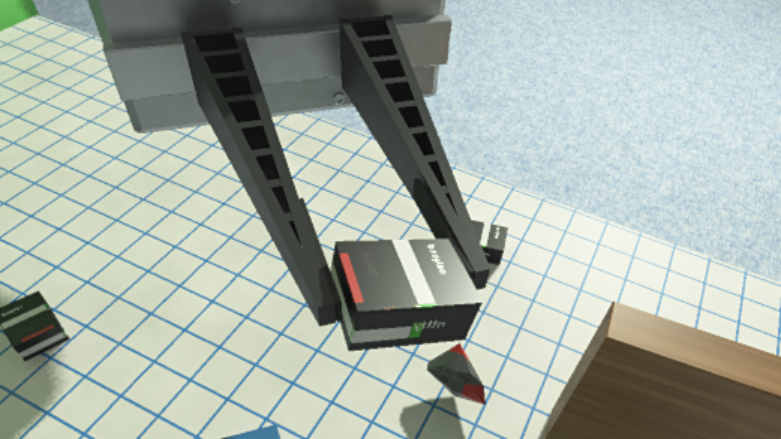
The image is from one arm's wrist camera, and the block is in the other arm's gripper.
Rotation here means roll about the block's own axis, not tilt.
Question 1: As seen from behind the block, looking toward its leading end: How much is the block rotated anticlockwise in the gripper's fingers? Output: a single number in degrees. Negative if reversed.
10.3
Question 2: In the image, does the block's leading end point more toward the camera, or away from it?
toward
